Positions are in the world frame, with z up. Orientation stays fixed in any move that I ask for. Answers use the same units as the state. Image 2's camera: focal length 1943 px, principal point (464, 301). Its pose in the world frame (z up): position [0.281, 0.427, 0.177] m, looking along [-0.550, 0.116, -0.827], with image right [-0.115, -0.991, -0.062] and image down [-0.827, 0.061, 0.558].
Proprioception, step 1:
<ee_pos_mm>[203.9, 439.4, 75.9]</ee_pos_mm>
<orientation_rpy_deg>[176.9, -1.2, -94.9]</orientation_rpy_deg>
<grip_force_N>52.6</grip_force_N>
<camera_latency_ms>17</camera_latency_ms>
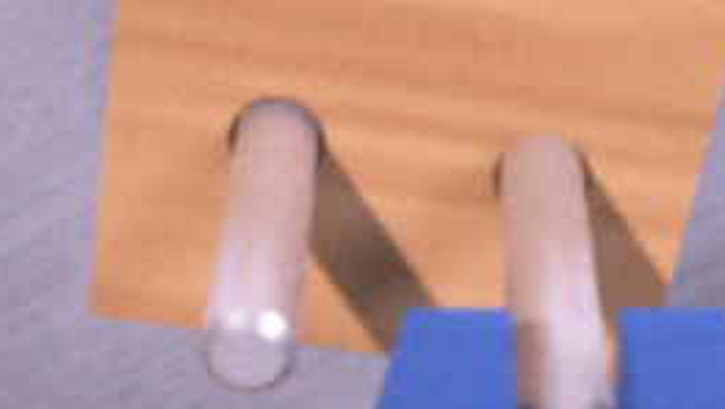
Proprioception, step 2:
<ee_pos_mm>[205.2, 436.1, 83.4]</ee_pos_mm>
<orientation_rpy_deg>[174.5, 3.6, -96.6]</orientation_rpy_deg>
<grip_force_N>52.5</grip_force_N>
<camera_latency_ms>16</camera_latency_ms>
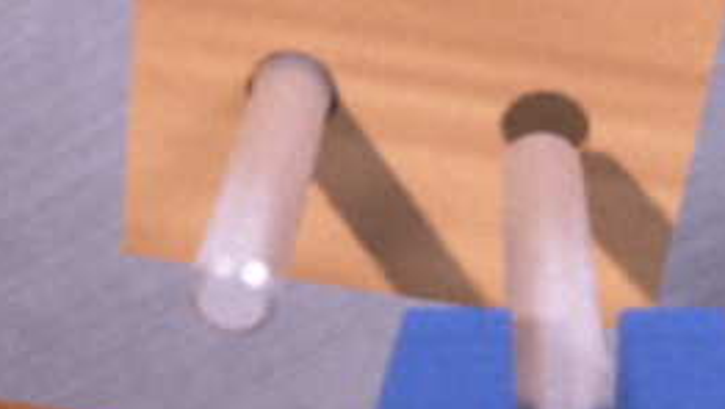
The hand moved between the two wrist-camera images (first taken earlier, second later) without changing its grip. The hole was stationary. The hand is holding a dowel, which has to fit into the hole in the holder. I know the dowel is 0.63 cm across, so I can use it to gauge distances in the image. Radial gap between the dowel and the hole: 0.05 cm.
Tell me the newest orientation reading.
[174.5, 3.6, -96.6]
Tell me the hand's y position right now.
436.1 mm
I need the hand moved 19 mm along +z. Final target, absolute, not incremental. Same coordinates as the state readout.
[205.2, 436.1, 102.4]
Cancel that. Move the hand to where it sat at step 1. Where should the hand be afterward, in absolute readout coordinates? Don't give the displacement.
[203.9, 439.4, 75.9]
